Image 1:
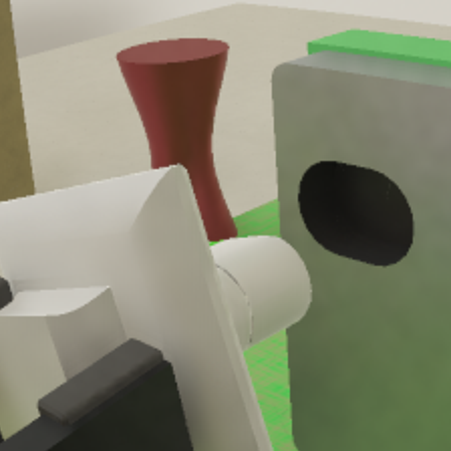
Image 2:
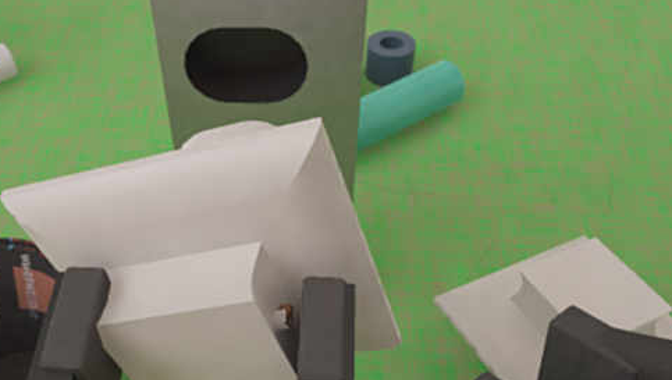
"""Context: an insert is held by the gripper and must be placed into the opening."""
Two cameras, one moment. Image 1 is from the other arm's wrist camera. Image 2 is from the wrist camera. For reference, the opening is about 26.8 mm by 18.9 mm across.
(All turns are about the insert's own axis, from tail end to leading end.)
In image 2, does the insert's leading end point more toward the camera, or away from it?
Away

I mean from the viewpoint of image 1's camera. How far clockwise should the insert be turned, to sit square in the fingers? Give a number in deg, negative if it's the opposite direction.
18

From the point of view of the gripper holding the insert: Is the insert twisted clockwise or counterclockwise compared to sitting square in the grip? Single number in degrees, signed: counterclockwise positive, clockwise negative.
18
